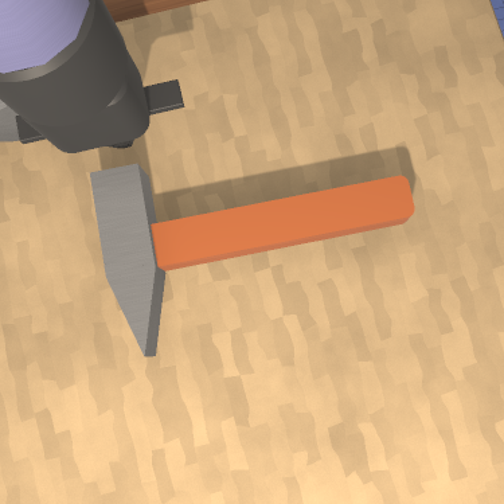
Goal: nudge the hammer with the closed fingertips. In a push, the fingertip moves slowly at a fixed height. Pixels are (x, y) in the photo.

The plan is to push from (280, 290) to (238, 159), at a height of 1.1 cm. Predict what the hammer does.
It slides, and turns counterclockwise by about 45° (seen from above).
